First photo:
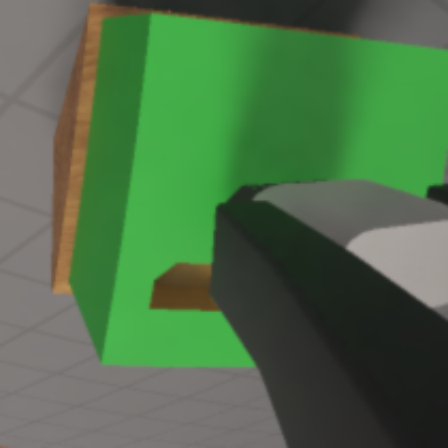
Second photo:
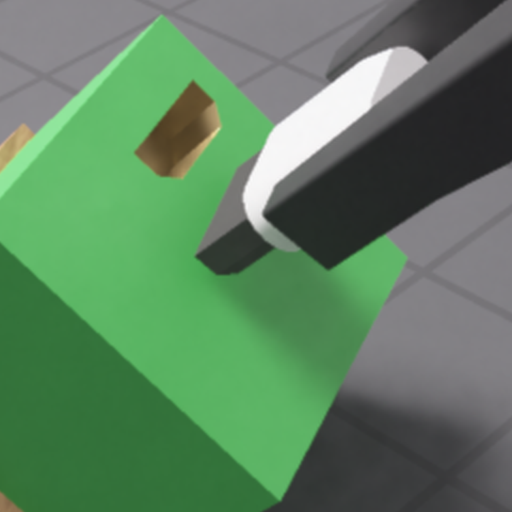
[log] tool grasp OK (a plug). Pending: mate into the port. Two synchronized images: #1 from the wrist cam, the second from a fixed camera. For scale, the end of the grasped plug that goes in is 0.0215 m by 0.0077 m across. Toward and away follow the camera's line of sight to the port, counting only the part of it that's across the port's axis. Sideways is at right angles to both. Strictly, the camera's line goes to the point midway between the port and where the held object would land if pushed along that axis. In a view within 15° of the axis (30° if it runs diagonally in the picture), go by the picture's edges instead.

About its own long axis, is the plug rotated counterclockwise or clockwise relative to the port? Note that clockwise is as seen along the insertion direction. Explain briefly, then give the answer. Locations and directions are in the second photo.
Across its tip, its midline runs from (215, 211) to (251, 242)
Matched to the port, that would run from (215, 209) to (250, 244)
So it's rolled about 6° counterclockwise
=> Counterclockwise
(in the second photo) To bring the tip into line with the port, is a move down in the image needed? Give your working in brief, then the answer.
Tip at (233, 227), port at (183, 133)
Gap along the axis ≈ 1.1 mm
Pushed straight in, it lands at (228, 230)
Its miss has a component of 104.2 px down in the image
Scale that way ≈ 6.43 px/mm
Offset = 104.2 / 6.43 = 16.2 mm
=> No
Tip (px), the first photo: (282, 205)
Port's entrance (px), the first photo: (216, 287)
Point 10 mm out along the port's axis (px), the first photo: (236, 308)
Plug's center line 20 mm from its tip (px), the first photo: (336, 232)
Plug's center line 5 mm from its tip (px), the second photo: (253, 212)
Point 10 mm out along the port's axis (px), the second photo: (220, 101)
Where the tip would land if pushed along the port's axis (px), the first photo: (279, 203)
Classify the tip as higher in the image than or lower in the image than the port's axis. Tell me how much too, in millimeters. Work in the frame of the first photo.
13.8 mm higher
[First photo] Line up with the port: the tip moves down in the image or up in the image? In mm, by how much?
13.8 mm down
